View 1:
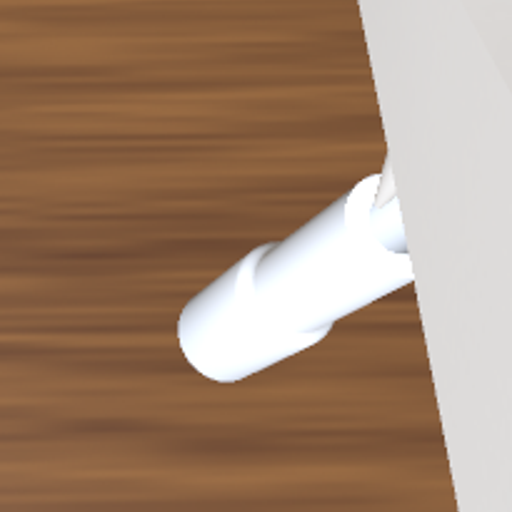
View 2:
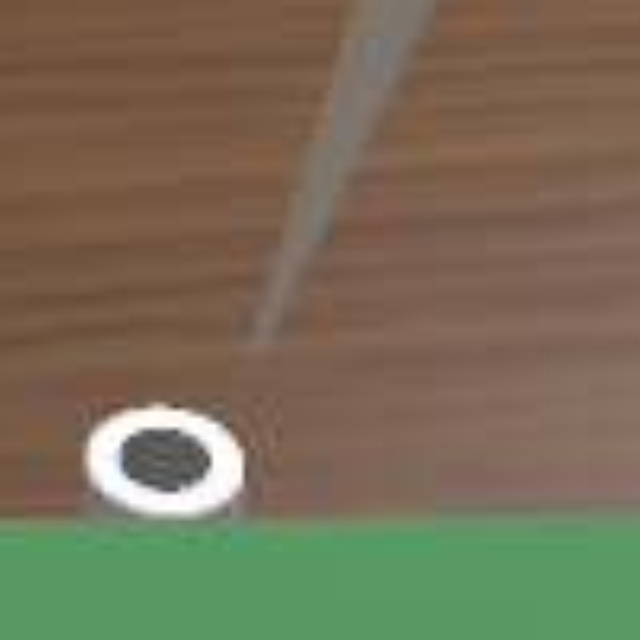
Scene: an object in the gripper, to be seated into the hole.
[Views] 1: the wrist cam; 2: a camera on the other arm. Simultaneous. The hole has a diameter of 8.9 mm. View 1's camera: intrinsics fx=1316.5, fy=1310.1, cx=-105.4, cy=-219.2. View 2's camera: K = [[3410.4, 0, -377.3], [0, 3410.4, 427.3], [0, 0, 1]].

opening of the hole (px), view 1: [397, 224]
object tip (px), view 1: [379, 202]
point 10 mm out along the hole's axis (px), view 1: [422, 208]
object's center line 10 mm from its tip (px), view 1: [388, 186]
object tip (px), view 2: [255, 349]
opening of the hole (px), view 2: [164, 459]
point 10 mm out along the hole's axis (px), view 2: [172, 384]
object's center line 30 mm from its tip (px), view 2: [355, 98]
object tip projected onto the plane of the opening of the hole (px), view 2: [241, 453]
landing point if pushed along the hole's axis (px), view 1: [347, 224]

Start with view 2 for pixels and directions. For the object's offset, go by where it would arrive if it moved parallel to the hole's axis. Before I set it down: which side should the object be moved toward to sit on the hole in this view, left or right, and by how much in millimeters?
Left, 7.3 millimeters

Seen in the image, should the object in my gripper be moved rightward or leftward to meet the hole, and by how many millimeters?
Leftward, 7.3 mm

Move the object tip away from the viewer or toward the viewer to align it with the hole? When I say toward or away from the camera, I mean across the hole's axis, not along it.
toward

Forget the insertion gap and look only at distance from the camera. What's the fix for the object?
Move it toward the camera.

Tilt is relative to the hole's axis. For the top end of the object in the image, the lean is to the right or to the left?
right

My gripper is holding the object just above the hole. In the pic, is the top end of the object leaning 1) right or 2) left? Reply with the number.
1

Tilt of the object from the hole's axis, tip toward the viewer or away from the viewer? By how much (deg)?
toward, 4°

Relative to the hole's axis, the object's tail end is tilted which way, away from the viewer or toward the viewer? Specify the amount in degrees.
away, 4°
